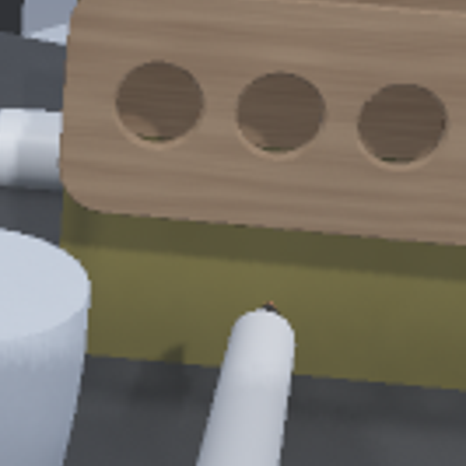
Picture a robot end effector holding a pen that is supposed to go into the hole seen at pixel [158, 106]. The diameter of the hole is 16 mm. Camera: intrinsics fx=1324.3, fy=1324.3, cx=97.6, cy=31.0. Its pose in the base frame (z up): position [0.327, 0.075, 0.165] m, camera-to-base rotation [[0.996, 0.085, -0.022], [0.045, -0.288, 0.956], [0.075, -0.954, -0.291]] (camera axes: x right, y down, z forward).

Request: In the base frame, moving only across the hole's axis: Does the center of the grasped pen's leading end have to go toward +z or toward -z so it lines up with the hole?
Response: +z
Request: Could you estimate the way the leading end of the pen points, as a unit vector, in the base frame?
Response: [0.16, 0.98, -0.11]
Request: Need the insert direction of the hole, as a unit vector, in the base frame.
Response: [0.01, 1.00, 0.00]
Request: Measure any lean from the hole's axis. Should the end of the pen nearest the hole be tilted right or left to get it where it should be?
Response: left
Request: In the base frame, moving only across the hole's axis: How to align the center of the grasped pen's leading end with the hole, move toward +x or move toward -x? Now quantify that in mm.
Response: 21.0 mm -x
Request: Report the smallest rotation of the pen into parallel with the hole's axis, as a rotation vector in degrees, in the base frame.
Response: [6, 0, 9]
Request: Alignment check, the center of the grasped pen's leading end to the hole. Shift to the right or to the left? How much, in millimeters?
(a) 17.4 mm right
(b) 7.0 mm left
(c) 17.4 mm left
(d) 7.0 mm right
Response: c
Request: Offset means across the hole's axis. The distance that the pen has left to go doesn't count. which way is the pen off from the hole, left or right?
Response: right
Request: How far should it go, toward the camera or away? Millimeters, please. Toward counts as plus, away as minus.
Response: +24.1 mm
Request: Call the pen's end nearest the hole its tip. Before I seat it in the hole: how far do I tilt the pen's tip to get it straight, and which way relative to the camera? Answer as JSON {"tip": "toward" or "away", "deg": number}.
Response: {"tip": "toward", "deg": 8}
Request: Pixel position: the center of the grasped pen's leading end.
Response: (270, 303)
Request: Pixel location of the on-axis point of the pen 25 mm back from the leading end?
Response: (258, 364)
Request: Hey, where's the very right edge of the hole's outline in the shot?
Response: (200, 103)
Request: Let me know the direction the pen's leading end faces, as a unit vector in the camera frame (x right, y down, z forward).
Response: [0.20, -0.16, 0.97]
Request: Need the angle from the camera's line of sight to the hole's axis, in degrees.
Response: 20
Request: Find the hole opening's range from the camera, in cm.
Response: 24.8 cm
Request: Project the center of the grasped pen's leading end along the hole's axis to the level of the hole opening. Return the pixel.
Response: (258, 218)
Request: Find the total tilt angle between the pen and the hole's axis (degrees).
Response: 11
